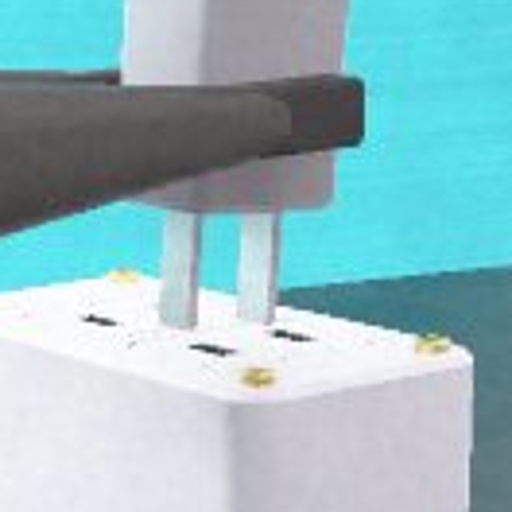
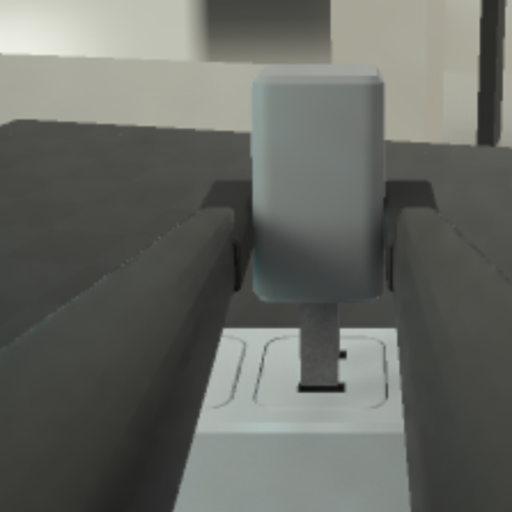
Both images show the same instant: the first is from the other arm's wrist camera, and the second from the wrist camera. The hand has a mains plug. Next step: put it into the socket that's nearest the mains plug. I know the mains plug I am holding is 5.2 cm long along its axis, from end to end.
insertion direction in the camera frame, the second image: [0.00, 0.97, 0.25]
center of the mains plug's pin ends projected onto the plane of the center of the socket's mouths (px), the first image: (216, 348)
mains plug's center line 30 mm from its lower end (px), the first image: (231, 87)
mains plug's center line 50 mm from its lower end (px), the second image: (319, 81)
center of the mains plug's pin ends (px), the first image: (216, 325)
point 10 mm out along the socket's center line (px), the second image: (322, 318)
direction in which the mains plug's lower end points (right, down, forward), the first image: [-0.02, 0.95, 0.31]
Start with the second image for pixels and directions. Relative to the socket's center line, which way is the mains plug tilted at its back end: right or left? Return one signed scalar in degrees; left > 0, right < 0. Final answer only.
0
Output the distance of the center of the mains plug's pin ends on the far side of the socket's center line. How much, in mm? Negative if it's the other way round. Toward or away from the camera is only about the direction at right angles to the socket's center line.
-6
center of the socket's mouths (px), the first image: (252, 342)
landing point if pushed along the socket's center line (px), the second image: (321, 385)
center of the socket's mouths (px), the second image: (323, 370)
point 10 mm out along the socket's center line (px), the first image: (252, 266)
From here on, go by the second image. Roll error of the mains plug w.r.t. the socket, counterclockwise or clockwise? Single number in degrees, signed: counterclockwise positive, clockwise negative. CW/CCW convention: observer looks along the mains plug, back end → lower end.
0
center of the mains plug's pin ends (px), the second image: (320, 369)
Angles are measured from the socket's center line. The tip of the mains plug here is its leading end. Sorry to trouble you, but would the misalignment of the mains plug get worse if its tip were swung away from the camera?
No
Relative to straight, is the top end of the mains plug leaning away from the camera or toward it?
It leans 4 degrees away from the camera.
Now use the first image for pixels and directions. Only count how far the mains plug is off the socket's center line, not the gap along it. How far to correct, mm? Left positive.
-5 mm
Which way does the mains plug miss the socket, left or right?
left
